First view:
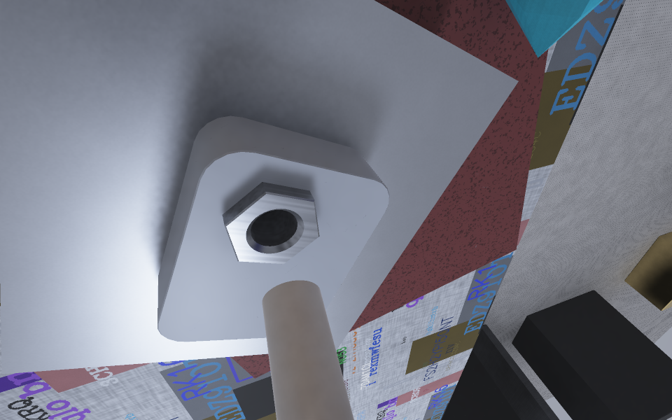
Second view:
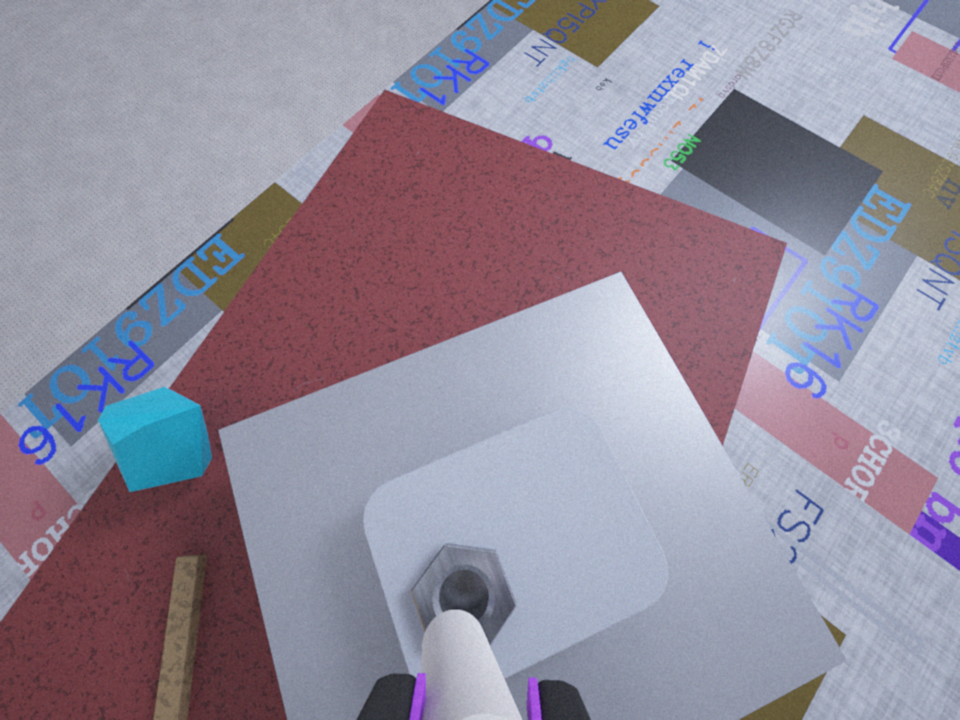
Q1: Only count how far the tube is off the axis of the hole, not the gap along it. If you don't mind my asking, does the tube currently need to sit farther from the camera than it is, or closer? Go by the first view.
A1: farther

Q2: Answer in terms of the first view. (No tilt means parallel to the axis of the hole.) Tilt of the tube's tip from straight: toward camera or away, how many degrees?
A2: Toward, 3.8°

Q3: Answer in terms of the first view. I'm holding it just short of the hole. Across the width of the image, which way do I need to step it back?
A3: To the right.

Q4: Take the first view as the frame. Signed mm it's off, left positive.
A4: 1.4 mm

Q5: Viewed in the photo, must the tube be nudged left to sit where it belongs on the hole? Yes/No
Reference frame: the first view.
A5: No

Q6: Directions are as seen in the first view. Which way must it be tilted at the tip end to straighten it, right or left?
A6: left

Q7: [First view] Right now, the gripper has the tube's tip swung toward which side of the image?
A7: Right

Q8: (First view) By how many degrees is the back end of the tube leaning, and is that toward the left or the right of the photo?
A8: 6.1°, toward the left.
